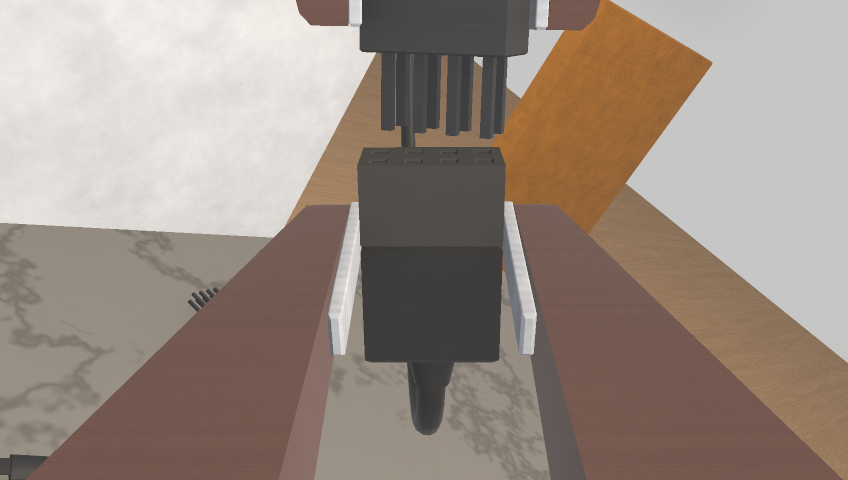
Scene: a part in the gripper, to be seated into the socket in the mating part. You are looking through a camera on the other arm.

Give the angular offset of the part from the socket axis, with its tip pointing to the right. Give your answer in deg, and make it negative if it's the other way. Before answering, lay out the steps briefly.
Tip at [442, 131]
10 mm back along its center line: [444, 61]
If it were straight, that would be at [442, 62]
The difference has a component of 1.7 px to the right
At about 7.03 px/mm, that's 1.7 / 7.03 = 0.2 mm
Its rear end leans asin(0.2 / 10) = 1° that way, so its tip points to the left
Answer: -1
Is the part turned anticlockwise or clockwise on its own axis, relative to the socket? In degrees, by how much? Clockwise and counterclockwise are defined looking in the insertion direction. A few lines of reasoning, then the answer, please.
Across its tip, its midline runs from [390, 127] to [497, 135]
Matched to the socket, that would run from [385, 130] to [499, 132]
So it's rolled about 22° clockwise
Answer: clockwise, 22°
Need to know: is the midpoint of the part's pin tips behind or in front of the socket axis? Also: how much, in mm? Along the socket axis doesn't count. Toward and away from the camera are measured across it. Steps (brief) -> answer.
Tip at [442, 131], socket at [431, 155]
Gap along the axis ≈ 3.2 mm
Pushed straight in, it lands at [442, 153]
Its miss has a component of 2.9 px away from the viewer
Scale that way ≈ 1.72 px/mm
Offset = 2.9 / 1.72 = 1.7 mm
Answer: behind, 1.7 mm
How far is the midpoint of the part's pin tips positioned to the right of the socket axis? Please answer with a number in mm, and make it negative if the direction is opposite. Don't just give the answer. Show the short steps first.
Tip at [442, 131], socket at [431, 155]
Gap along the axis ≈ 3.2 mm
Pushed straight in, it lands at [442, 153]
Its miss has a component of 11.1 px to the right
Scale that way ≈ 6.8 px/mm
Offset = 11.1 / 6.8 = 1.6 mm
Answer: 1.6
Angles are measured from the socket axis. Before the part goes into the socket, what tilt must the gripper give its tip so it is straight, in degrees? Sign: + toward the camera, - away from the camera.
-4°
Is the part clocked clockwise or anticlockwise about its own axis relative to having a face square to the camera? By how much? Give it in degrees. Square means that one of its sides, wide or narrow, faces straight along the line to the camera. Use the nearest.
clockwise, 21°
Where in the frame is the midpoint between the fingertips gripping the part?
[446, 27]
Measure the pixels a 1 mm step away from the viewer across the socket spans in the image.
1.8
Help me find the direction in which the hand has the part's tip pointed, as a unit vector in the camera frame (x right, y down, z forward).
[-0.02, 0.96, 0.29]
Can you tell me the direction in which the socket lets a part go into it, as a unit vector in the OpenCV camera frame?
[0.01, 0.93, 0.36]
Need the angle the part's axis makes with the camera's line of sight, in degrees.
82°
